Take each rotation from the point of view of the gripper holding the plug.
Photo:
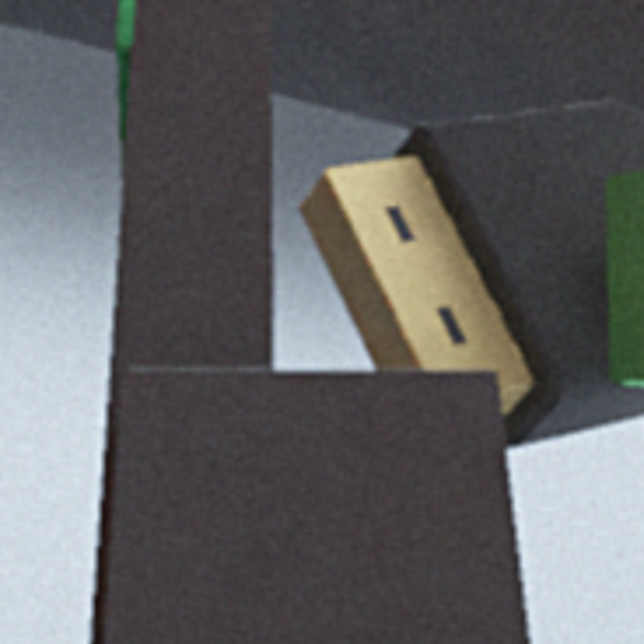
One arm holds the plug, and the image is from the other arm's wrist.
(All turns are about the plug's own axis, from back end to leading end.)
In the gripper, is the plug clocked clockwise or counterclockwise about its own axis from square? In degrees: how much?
Clockwise, 28°
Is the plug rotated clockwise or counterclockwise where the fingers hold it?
Clockwise
